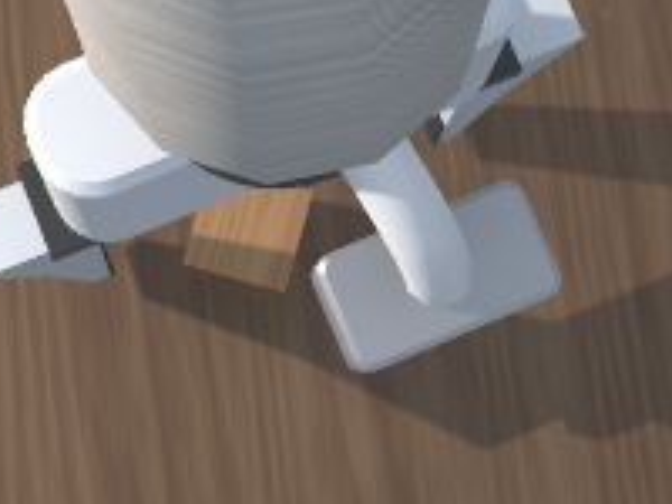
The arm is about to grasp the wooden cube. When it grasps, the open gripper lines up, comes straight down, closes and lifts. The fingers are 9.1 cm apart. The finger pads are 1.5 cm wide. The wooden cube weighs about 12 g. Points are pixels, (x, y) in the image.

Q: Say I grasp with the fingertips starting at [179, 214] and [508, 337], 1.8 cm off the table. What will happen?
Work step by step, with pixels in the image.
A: Way in: clear.
The fingers overlap it by 1.0 cm from their tips.
Width at the pads: 2.7 cm
Once gripped, the pads press on it head-on.
Weight: about 12 g
Center of mass: [247, 235], 0.2 cm horizontally from the middle of where it's gripped
The pads can hold that.
Answer: It's held firmly, and lifts cleanly.
